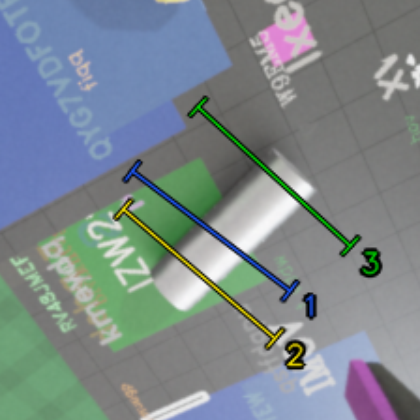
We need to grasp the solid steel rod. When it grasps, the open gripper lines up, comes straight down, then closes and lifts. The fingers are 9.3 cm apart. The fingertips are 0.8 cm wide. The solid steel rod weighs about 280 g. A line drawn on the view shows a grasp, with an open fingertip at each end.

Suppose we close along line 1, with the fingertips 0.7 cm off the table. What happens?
It's held firmly, and lifts cleanly.
